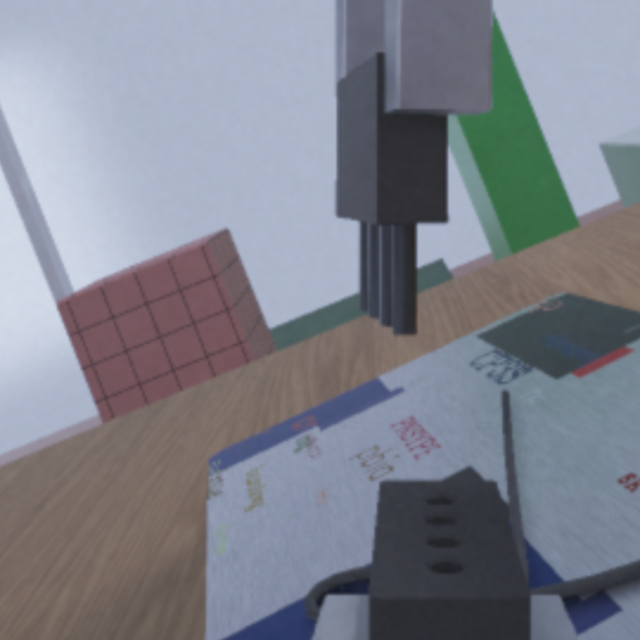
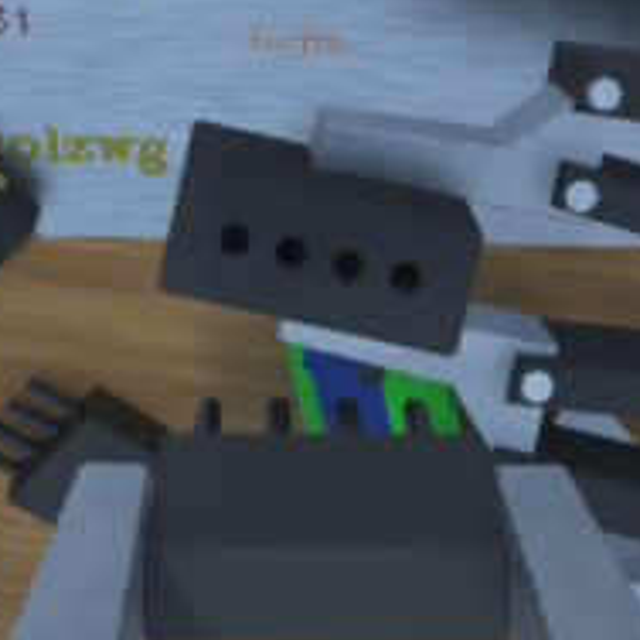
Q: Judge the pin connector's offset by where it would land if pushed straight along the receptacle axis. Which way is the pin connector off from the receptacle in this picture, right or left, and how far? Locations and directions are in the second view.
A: Left, 2.6 mm

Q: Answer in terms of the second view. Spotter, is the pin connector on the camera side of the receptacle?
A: No

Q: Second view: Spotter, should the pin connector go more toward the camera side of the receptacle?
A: Yes

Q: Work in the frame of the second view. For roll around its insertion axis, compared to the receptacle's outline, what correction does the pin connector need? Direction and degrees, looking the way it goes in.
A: Clockwise 13°

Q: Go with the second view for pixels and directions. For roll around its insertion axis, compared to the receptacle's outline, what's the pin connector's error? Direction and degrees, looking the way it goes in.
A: Counterclockwise 13°
